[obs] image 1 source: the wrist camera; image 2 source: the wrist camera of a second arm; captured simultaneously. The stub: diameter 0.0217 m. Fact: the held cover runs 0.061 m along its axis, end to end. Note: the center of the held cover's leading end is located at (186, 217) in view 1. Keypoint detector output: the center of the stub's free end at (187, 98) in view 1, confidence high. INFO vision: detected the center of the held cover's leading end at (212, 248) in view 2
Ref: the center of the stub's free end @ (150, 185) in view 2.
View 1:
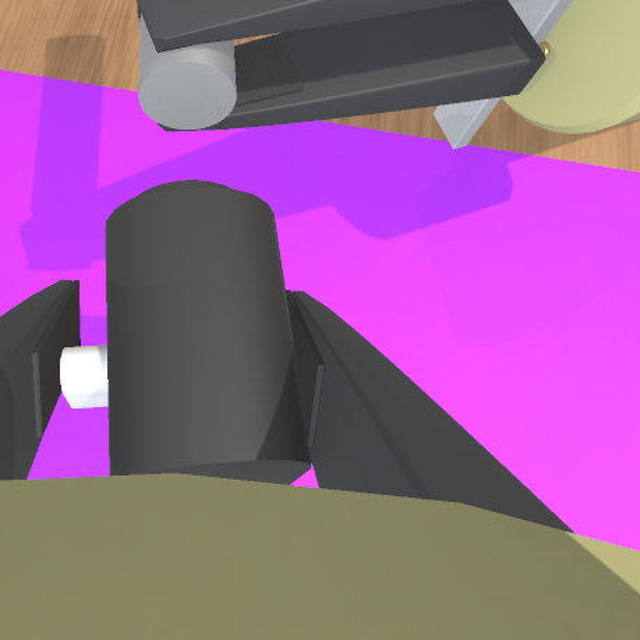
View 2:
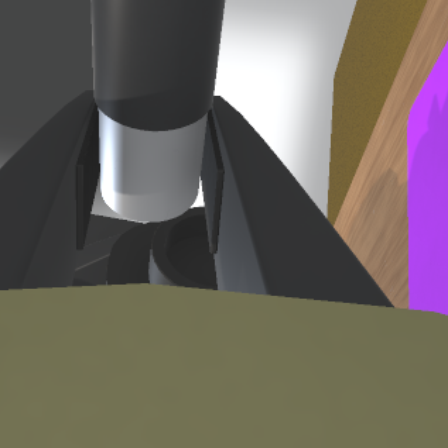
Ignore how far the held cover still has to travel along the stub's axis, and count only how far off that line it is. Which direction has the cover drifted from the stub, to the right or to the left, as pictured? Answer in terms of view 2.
It has drifted to the right.
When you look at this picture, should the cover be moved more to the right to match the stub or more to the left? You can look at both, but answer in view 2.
left
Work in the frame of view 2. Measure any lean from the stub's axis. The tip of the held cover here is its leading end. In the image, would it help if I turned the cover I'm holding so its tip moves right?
No
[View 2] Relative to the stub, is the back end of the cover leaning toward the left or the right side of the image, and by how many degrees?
Toward the left side, 2 degrees
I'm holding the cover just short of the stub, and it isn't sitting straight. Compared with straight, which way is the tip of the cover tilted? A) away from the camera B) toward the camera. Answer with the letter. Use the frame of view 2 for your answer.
A
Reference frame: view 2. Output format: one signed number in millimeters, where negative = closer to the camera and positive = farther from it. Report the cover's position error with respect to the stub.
1.4
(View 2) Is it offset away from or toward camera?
Away
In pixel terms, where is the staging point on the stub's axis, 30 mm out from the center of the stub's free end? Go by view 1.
(189, 216)
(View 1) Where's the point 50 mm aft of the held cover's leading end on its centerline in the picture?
(203, 429)
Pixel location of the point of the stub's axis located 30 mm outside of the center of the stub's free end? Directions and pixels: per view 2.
(146, 269)
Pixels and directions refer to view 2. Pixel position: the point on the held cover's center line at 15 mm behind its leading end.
(204, 288)
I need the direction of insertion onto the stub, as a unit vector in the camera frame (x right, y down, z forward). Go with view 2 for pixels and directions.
[0.08, -0.78, -0.62]
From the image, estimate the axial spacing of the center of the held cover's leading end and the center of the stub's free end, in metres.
0.0210 m
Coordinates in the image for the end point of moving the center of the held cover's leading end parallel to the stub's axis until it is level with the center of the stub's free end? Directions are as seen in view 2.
(221, 187)
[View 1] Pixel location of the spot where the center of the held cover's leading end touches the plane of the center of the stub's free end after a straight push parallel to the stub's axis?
(185, 143)
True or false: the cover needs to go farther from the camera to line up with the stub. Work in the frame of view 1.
False
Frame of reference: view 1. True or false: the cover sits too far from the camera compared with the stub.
True
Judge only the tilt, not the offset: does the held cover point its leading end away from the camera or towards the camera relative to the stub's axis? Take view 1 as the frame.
Away
